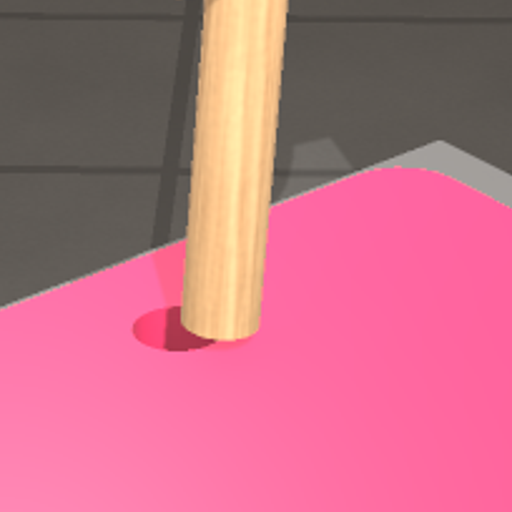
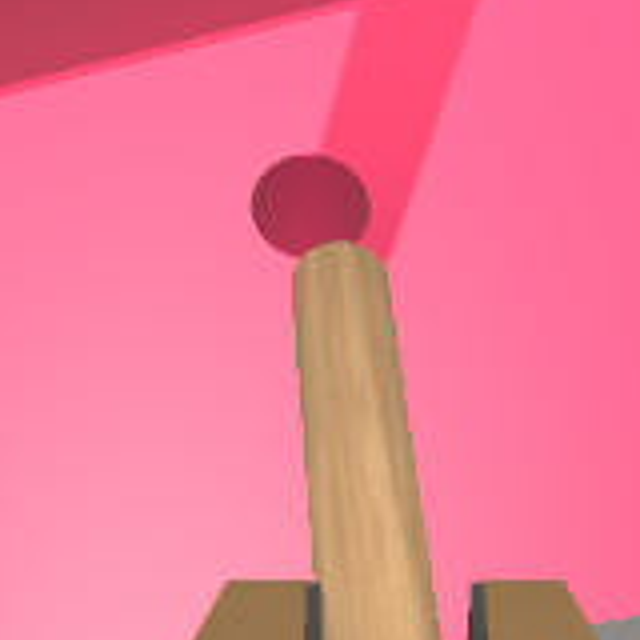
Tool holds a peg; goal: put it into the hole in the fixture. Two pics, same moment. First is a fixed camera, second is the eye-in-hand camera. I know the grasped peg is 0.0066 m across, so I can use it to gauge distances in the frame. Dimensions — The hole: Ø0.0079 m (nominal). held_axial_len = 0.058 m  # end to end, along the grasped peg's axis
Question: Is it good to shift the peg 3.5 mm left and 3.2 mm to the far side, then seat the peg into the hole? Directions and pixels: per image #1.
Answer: Not yet. Tilt the peg's back end 5 degrees left, pivoting on its tip. Then make that move, and push it straight in.

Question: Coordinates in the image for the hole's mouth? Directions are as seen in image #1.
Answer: (178,328)

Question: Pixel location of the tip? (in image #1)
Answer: (220,321)

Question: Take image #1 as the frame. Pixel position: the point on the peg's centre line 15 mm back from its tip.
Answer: (233,159)

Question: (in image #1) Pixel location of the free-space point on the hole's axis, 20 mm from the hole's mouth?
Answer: (175,115)

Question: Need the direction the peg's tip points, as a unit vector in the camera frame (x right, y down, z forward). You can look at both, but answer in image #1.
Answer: [-0.06, 0.88, 0.46]

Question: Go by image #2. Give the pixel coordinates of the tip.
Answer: (339,284)

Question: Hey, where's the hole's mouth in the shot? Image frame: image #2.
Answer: (310,208)

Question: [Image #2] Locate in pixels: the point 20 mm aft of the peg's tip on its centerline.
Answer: (361,478)

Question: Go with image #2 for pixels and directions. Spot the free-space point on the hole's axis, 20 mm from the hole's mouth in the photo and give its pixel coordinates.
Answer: (298,393)

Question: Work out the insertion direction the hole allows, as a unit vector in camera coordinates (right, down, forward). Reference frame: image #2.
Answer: [0.00, -0.73, 0.68]

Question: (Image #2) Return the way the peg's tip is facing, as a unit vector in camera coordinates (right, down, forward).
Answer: [-0.09, -0.74, 0.67]

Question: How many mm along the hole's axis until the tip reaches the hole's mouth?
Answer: 2.3 mm

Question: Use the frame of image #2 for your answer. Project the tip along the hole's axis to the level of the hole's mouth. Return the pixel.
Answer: (340,265)

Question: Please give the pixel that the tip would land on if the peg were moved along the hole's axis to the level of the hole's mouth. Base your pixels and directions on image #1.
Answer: (220,346)
